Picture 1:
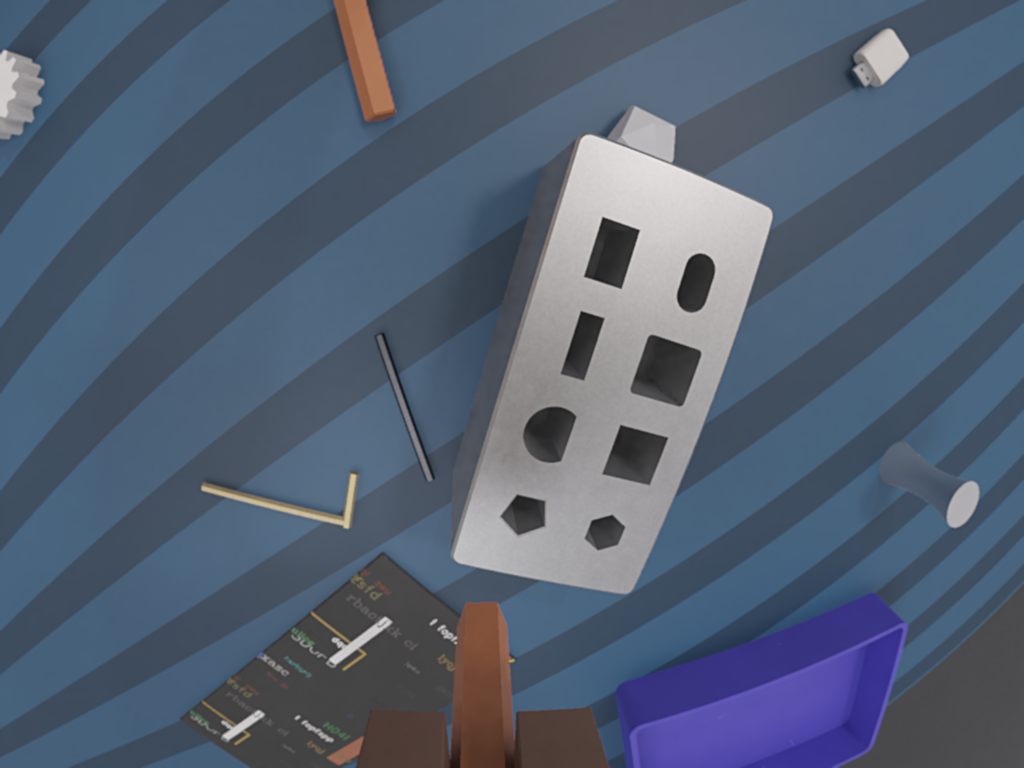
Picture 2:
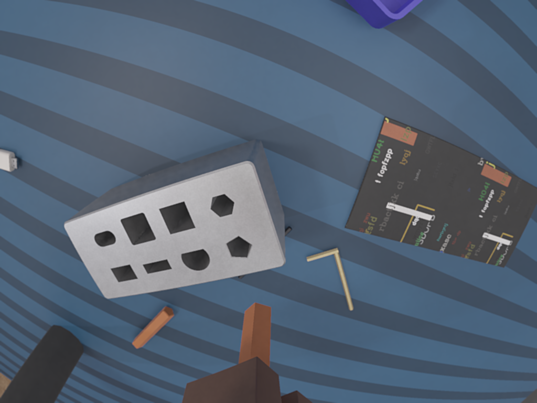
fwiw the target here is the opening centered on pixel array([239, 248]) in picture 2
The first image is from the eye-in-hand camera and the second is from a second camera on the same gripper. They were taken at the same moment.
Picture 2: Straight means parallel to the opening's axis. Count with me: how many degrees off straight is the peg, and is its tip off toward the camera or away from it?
2 degrees, toward the camera.
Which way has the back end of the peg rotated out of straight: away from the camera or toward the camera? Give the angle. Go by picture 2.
Away from the camera, 2°
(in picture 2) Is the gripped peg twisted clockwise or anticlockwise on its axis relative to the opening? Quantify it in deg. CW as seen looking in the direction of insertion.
anticlockwise, 16 degrees
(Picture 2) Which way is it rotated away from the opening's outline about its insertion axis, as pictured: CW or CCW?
CCW
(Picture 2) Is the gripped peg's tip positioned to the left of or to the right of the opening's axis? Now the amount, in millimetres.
right, 11 mm
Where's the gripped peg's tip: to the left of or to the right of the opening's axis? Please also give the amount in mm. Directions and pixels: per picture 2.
right, 11 mm
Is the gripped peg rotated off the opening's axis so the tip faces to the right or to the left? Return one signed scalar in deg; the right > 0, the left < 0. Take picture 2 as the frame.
-1
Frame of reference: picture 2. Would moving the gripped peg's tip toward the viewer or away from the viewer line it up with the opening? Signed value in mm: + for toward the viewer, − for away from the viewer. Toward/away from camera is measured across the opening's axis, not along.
5
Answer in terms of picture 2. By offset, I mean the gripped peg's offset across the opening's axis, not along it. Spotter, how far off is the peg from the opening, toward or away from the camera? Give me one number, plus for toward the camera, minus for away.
-5 mm
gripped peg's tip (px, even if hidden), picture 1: [482, 617]
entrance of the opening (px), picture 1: [525, 516]
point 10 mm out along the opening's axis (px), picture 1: [530, 537]
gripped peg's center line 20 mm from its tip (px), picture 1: [482, 692]
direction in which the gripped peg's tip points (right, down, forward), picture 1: [-0.04, -0.26, 0.97]
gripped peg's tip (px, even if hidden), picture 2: [259, 311]
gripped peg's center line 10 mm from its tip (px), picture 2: [257, 332]
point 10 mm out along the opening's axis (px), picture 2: [235, 261]
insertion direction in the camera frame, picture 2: [0.04, -0.38, 0.92]
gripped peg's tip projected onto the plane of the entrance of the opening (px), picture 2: [263, 262]
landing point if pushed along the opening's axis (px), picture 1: [476, 536]
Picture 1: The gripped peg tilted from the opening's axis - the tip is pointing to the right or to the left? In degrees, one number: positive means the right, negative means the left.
2
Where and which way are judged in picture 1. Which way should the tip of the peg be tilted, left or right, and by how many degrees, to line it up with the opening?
Left, 2 degrees
